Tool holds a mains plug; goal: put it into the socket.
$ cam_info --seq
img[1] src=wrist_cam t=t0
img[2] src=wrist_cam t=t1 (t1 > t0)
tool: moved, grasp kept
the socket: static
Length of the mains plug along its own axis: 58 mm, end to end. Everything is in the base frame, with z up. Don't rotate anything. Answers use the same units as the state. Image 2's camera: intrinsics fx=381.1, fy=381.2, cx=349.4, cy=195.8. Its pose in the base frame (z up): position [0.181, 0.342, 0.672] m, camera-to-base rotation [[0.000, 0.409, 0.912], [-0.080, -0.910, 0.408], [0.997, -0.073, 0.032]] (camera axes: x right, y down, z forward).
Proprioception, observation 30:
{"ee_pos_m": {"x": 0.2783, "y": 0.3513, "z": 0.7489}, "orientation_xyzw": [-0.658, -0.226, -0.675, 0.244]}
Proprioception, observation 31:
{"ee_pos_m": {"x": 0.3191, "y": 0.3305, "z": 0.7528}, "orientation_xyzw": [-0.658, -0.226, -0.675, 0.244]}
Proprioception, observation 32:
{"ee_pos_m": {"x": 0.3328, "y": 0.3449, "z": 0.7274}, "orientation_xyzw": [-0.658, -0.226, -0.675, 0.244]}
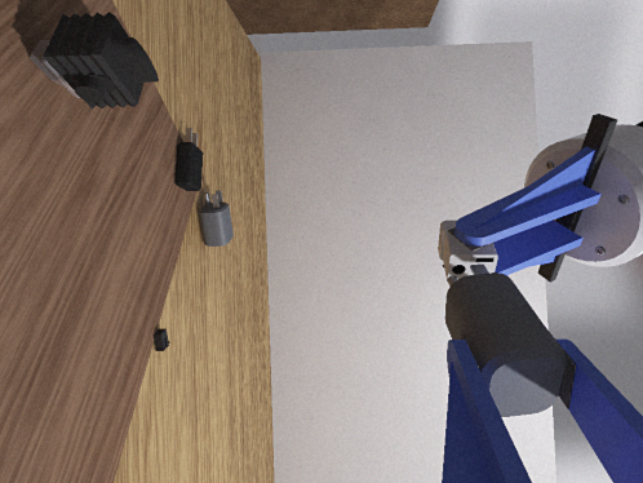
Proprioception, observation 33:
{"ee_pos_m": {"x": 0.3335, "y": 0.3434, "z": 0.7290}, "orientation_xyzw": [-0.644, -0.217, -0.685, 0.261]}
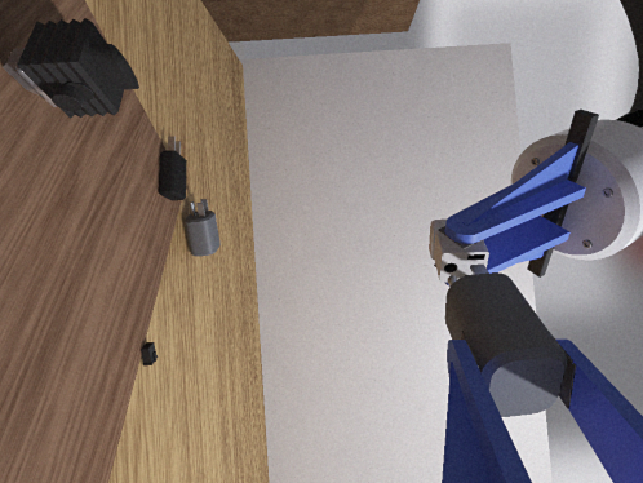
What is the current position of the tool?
{"x": 0.3335, "y": 0.3434, "z": 0.7290}

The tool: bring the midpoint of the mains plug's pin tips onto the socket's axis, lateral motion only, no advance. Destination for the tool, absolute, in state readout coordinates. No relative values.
{"x": 0.3308, "y": 0.3451, "z": 0.7290}

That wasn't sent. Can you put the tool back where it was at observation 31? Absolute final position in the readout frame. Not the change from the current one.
{"x": 0.3191, "y": 0.3305, "z": 0.7528}
